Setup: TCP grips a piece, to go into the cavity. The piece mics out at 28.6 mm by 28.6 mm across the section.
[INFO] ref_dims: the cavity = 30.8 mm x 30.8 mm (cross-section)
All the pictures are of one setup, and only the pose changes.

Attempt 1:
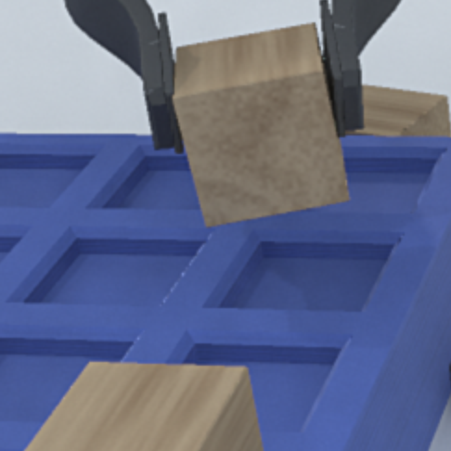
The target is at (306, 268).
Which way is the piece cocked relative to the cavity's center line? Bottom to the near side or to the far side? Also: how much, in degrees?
near side, 2°
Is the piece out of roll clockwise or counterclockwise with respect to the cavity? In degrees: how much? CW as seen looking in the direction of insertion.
counterclockwise, 19°
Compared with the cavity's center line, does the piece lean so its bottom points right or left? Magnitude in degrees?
right, 3°
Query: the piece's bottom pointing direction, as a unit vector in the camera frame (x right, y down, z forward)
[0.13, 0.84, 0.53]

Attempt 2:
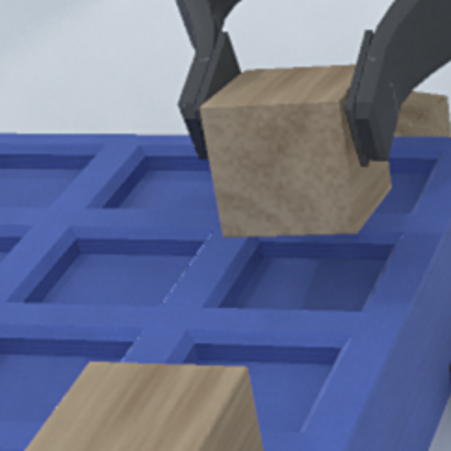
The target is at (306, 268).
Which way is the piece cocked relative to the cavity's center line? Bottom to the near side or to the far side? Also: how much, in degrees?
near side, 8°
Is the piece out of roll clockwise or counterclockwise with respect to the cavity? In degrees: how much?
counterclockwise, 1°
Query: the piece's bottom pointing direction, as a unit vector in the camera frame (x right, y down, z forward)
[0.09, 0.90, 0.42]

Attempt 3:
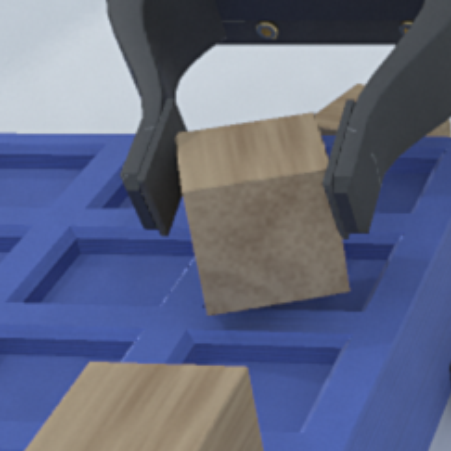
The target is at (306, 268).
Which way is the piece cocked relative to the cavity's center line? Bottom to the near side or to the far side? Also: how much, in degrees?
0°
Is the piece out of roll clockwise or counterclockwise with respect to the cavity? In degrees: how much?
counterclockwise, 23°
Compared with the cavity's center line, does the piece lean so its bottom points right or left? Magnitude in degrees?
0°
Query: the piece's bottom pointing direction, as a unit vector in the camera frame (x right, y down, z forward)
[0.07, 0.84, 0.54]

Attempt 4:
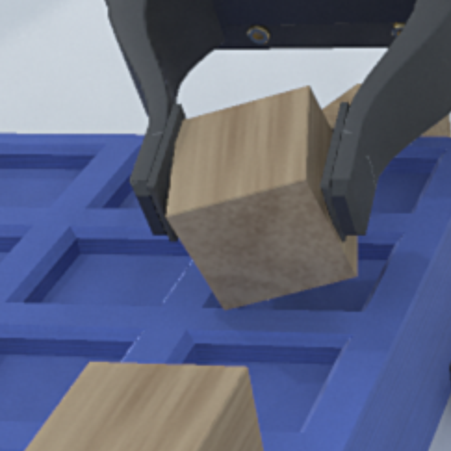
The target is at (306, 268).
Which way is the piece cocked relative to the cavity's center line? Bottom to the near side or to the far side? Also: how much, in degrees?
far side, 14°
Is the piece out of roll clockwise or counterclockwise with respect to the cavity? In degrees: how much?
counterclockwise, 11°
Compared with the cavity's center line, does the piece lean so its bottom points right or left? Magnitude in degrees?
right, 15°
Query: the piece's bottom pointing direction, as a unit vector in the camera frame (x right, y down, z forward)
[0.27, 0.62, 0.74]

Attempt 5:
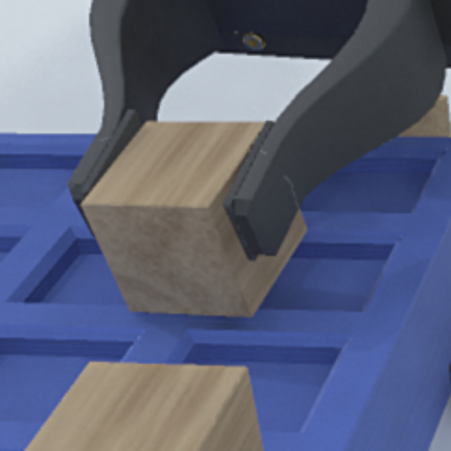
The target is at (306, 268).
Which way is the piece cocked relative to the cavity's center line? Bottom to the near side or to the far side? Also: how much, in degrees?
far side, 7°
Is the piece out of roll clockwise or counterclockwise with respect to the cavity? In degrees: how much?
clockwise, 9°
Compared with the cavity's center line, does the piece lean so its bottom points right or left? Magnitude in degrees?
right, 9°
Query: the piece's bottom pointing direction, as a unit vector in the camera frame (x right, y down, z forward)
[0.19, 0.73, 0.65]

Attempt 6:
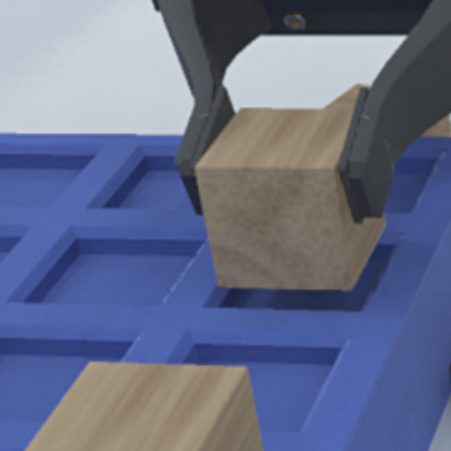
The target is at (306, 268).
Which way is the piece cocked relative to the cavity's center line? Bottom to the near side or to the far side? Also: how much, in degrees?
0°
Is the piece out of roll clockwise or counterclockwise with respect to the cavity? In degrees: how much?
0°
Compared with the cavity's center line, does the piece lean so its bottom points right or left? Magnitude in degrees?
0°
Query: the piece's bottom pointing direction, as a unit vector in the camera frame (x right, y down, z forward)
[0.07, 0.84, 0.54]

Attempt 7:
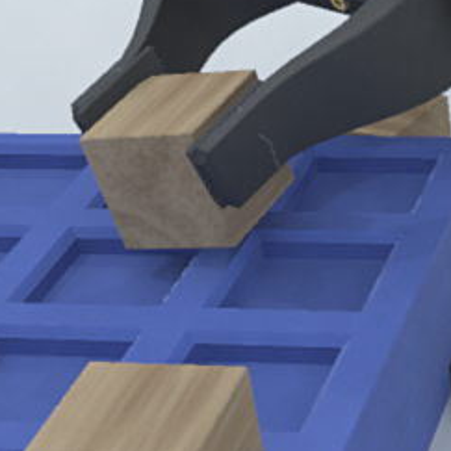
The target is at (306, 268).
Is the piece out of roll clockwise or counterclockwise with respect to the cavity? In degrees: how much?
clockwise, 11°
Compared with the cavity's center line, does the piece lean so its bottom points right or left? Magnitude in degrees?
right, 10°
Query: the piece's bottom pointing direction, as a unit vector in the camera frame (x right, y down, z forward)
[0.23, 0.80, 0.56]

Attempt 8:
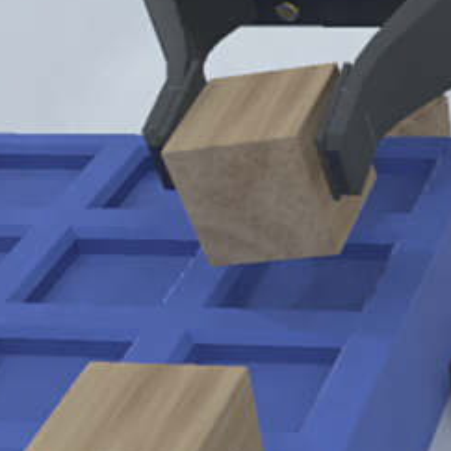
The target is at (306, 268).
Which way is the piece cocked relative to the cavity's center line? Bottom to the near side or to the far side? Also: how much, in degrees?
far side, 3°
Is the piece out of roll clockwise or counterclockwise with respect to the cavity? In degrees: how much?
clockwise, 2°
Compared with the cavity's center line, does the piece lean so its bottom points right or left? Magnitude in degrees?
right, 10°
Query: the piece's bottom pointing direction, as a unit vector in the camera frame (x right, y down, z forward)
[0.23, 0.77, 0.60]
